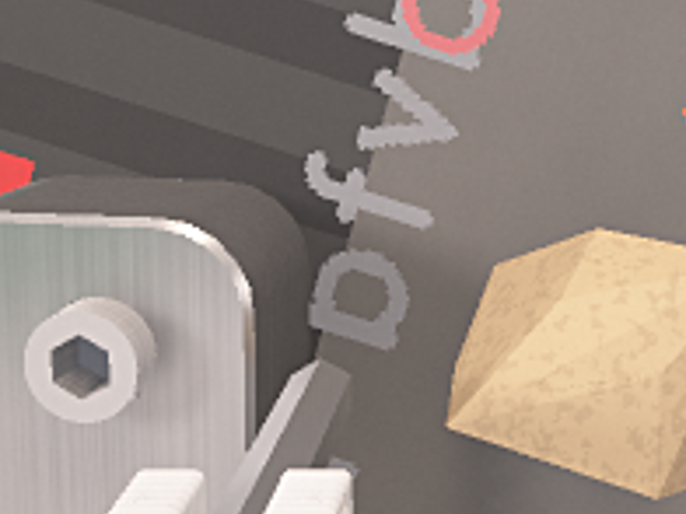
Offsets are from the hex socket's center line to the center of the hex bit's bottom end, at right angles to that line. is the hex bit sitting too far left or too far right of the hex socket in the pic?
too far right

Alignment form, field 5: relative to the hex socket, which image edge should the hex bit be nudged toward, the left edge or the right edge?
Left edge

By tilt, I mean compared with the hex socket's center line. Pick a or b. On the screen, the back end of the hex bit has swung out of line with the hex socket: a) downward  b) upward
a

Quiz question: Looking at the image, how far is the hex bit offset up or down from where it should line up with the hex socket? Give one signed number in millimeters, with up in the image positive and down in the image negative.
+0.7 mm

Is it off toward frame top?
Yes

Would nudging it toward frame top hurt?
Yes

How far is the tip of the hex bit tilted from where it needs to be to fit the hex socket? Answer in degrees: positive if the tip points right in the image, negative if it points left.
-3.3°

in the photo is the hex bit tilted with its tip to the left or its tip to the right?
left

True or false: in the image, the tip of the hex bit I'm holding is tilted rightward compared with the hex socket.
False
